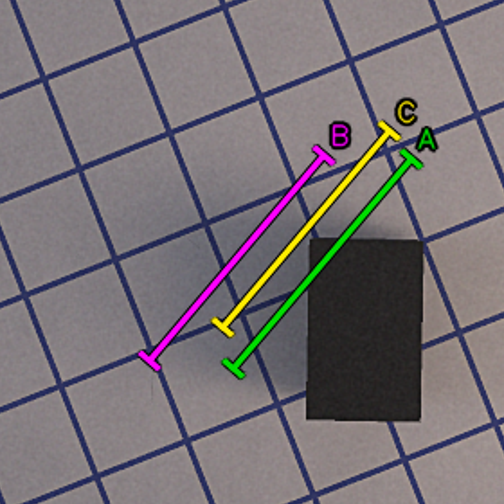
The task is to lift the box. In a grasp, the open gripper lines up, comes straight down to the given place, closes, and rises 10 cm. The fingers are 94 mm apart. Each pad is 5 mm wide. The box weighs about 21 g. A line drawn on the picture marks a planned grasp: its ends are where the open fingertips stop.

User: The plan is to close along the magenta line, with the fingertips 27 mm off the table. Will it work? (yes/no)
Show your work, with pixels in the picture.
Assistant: Open fingertips: (149, 360) and (323, 155)
Way in: clear.
Between the pads: nothing. They close 13 mm to the side of it.
Answer: no
